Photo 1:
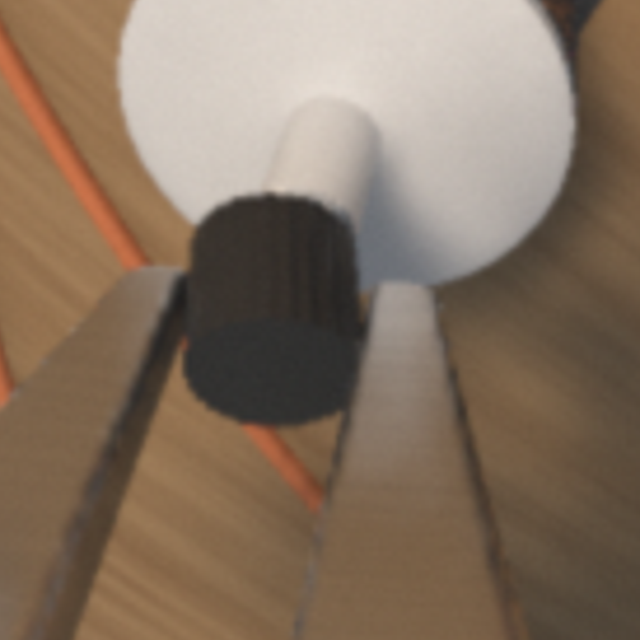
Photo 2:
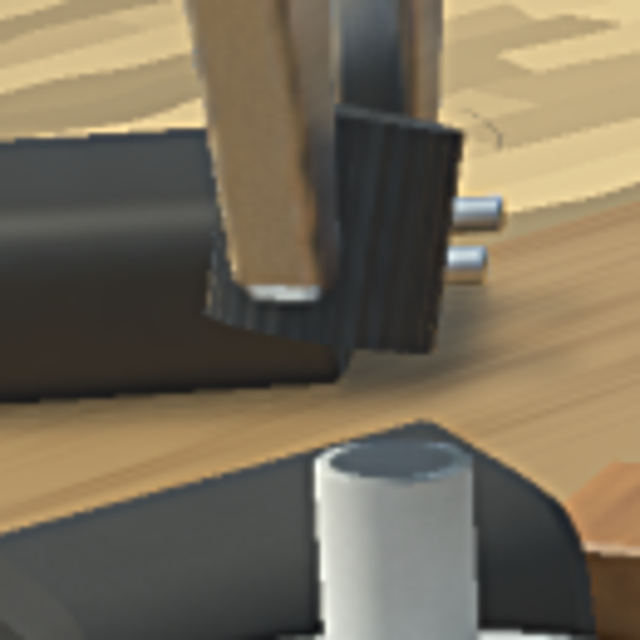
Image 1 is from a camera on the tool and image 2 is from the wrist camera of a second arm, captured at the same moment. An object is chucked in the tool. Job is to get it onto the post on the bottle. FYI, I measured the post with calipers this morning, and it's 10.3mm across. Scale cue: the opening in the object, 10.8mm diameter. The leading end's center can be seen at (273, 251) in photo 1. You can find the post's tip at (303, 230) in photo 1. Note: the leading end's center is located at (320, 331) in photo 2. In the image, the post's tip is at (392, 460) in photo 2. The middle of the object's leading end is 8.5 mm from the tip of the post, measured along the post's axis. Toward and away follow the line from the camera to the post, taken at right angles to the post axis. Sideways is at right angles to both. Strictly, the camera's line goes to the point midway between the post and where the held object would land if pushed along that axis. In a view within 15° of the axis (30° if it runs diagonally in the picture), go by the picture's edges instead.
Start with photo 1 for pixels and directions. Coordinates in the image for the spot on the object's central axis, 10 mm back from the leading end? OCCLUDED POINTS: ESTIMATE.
(273, 336)
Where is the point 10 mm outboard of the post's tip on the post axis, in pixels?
(281, 297)
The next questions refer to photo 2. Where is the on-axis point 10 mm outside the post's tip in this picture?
(384, 310)
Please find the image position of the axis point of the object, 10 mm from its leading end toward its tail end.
(341, 177)
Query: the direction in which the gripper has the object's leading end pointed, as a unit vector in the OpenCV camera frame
[-0.17, 0.96, 0.24]
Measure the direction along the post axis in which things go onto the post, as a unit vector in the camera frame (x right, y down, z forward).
[-0.01, 0.91, 0.41]
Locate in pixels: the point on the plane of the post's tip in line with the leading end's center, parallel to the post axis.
(328, 459)
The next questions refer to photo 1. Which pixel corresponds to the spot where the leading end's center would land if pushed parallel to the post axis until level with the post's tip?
(292, 195)
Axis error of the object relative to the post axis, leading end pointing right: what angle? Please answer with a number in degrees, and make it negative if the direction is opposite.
-13.3
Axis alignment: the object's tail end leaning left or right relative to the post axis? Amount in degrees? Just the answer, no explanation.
Right, 13.3°
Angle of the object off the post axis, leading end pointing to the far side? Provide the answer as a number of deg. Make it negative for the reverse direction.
-3.7
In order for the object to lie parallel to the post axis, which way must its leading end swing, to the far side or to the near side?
Far side
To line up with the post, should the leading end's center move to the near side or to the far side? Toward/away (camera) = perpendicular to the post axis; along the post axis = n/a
Far side
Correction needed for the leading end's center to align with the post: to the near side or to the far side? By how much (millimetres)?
Far side, 3.8 mm
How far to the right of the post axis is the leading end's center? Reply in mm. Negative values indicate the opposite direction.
-2.0
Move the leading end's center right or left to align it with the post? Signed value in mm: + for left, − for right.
-2.0
